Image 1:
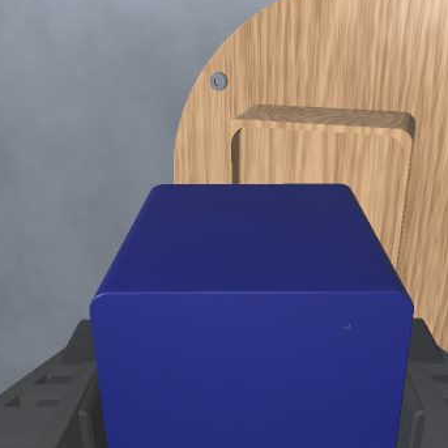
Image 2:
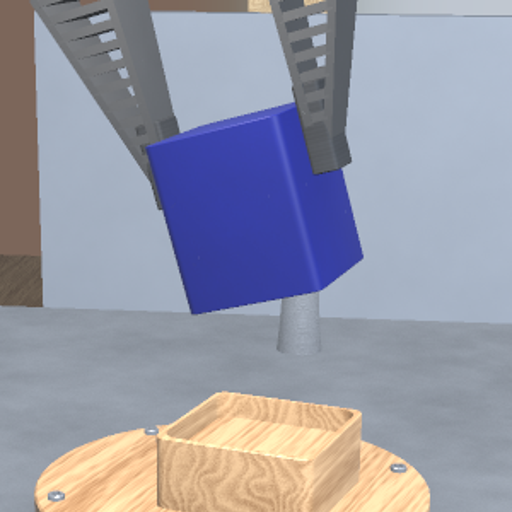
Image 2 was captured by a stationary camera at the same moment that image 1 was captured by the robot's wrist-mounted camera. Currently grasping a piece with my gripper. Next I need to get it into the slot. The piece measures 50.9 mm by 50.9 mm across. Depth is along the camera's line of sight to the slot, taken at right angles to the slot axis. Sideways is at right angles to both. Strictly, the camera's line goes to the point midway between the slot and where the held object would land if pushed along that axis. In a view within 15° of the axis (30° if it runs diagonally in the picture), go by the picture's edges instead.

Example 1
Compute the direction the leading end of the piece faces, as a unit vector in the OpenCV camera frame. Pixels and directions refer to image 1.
[0.00, -0.42, 0.91]
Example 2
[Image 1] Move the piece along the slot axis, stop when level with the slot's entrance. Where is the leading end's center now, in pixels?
(293, 209)
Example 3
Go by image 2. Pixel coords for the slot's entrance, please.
(261, 423)
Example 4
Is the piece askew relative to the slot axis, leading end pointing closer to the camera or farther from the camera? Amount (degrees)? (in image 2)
4 degrees closer
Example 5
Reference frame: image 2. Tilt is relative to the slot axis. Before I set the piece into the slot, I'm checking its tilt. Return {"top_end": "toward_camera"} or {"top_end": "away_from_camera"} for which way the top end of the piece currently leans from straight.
{"top_end": "away_from_camera"}
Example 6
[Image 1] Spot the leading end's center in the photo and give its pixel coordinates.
(251, 277)
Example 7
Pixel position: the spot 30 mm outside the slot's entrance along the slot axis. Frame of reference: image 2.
(263, 345)
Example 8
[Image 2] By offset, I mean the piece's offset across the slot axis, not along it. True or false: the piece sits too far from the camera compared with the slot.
False
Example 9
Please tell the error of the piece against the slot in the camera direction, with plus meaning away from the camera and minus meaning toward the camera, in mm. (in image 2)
-3.3 mm
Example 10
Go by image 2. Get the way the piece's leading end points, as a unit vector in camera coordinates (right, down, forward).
[0.26, 0.94, 0.23]
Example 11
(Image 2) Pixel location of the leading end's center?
(279, 285)
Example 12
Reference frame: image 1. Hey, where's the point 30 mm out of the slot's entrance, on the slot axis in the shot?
(292, 249)
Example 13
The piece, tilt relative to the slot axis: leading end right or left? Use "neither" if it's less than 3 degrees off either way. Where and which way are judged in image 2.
right
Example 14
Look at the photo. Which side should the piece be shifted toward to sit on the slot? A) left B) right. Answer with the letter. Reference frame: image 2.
A
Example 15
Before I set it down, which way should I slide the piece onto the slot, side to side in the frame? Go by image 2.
Left
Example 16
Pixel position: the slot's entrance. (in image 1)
(311, 214)
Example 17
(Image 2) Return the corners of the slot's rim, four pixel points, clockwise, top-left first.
(160, 435), (221, 392), (358, 411), (307, 458)
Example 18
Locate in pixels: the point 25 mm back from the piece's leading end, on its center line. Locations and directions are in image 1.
(251, 323)
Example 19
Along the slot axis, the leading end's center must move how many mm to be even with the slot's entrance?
53.2 mm
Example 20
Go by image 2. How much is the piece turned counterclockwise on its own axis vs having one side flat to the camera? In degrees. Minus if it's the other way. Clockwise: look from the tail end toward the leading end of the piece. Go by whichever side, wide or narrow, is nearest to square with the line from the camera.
-23
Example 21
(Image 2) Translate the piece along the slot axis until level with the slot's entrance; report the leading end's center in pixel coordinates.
(276, 426)
